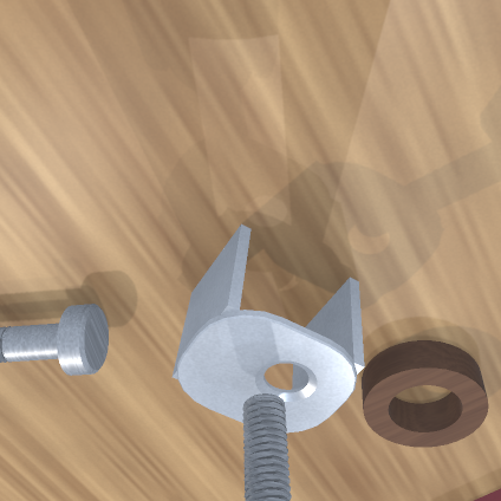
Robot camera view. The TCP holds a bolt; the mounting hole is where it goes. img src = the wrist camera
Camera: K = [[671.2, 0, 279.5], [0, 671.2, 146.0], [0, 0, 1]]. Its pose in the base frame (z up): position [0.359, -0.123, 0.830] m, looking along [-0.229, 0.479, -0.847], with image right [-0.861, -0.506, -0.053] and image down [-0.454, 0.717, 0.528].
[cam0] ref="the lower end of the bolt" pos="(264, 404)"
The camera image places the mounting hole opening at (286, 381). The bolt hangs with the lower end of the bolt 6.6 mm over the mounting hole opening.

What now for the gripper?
Tilt the bolt's back end 7° left and 7° towards the camera, pivoting on its leading end. Move the bolt 4.8 mm right. Then push it straight in.
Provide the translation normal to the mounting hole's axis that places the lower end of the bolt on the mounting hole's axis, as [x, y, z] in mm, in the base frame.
[-4.2, -2.4, 0.0]
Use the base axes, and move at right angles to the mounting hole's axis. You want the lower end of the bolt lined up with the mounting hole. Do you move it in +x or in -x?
-x
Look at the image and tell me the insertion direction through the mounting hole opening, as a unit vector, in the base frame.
[0.00, 0.00, -1.00]
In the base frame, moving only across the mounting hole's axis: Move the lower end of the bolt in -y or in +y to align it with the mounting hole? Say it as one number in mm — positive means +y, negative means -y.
-2.4
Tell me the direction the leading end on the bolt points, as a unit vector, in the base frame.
[0.16, -0.05, -0.99]
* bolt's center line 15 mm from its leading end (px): (266, 469)
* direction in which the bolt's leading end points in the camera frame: [-0.06, -0.63, 0.78]
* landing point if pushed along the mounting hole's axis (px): (266, 380)
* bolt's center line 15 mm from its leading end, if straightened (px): (258, 464)
